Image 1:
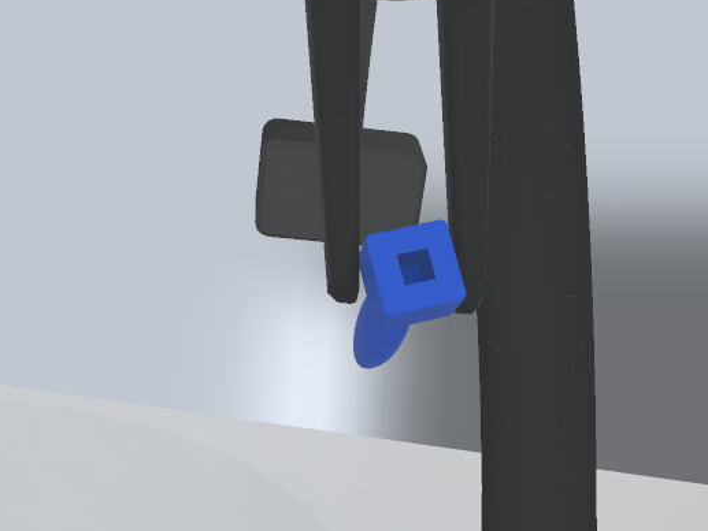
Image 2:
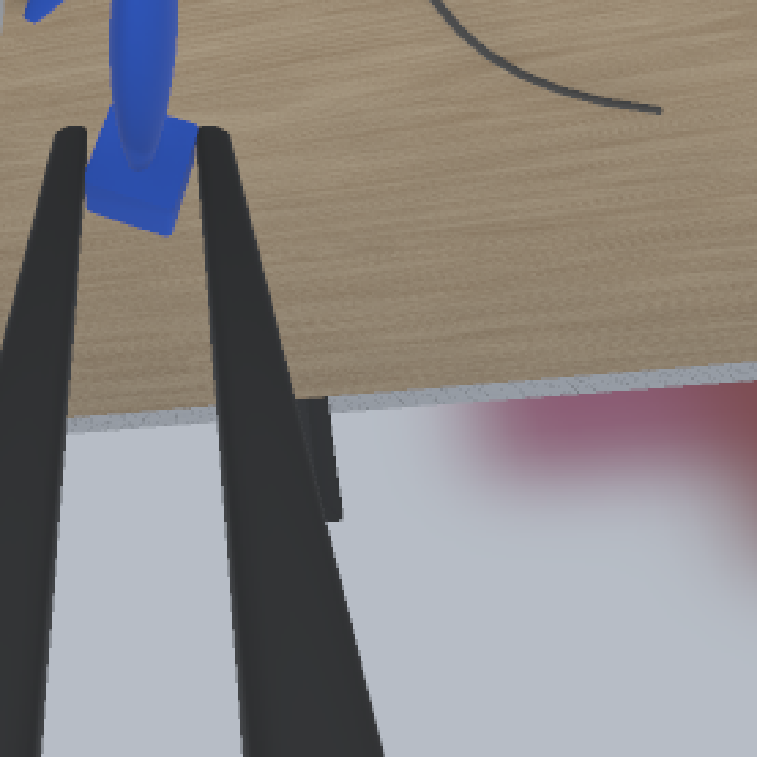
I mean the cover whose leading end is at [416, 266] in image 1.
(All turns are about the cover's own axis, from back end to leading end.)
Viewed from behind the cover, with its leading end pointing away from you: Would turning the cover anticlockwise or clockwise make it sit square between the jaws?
Anticlockwise

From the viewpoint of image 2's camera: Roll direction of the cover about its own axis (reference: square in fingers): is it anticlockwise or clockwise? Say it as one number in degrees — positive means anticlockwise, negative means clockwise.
-18

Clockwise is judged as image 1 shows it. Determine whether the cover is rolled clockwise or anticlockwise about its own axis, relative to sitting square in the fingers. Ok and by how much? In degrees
18 degrees anticlockwise
